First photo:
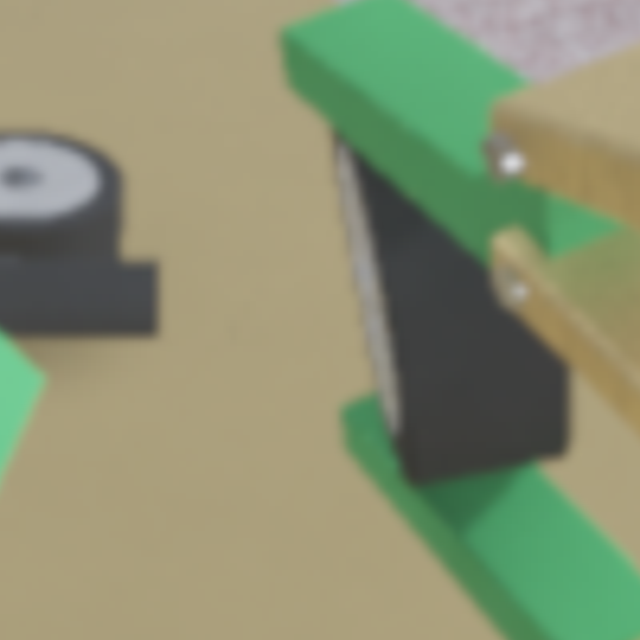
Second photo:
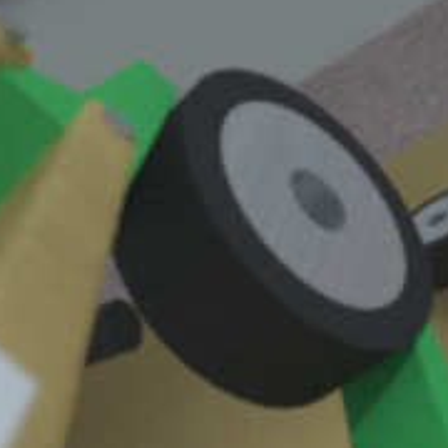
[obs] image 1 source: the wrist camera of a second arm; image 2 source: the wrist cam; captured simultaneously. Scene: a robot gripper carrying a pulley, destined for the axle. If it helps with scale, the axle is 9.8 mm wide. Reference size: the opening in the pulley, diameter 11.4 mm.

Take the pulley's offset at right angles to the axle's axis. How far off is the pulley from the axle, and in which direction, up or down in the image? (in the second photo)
1.8 mm up

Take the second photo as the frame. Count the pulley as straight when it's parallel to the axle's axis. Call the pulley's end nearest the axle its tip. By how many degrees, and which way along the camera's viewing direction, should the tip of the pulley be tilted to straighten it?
5° toward the camera

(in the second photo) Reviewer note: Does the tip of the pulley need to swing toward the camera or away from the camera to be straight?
The tip needs to swing 5° toward the camera.

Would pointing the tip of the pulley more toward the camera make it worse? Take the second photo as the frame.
No

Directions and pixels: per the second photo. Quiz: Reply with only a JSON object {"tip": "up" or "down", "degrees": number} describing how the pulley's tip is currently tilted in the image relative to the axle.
{"tip": "down", "degrees": 13}
